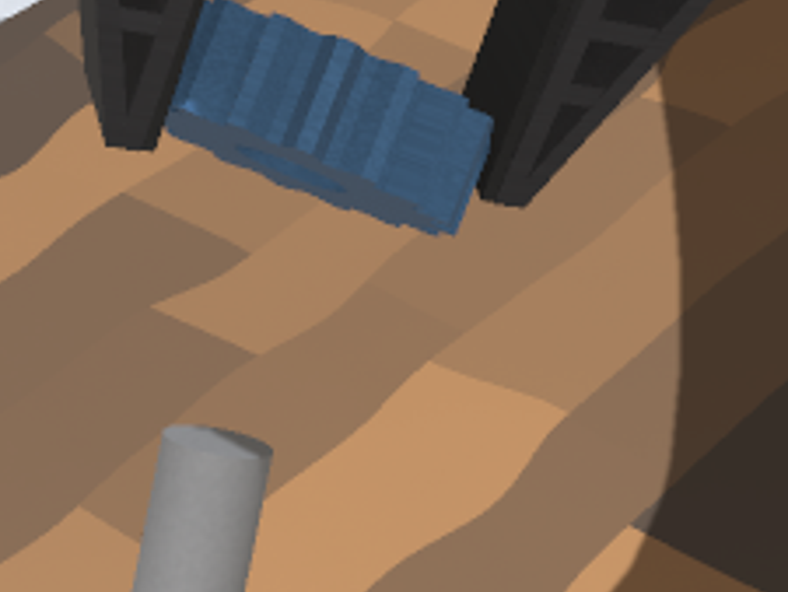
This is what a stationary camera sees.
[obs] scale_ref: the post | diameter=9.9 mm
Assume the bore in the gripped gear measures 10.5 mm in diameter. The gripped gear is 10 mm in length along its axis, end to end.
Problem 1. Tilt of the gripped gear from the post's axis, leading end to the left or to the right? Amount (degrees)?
left, 11°

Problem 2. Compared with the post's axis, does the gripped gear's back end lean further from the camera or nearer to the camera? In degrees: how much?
further, 15°

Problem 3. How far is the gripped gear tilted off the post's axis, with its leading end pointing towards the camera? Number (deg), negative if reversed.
15

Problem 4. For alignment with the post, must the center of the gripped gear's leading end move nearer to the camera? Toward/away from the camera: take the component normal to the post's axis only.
no

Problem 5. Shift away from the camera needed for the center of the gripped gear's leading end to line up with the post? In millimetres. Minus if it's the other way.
5.0
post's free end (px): (218, 441)
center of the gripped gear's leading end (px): (291, 169)
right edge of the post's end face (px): (273, 451)
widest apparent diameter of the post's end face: 112 px
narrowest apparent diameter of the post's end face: 27 px
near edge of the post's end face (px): (215, 454)
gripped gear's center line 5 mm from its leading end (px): (312, 115)
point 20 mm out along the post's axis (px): (261, 222)
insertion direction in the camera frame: [-0.21, 0.96, 0.16]
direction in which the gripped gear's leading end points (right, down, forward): [-0.36, 0.93, -0.11]
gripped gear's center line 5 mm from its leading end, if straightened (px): (302, 112)
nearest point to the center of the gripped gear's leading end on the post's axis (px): (274, 157)
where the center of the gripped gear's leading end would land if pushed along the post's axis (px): (233, 458)
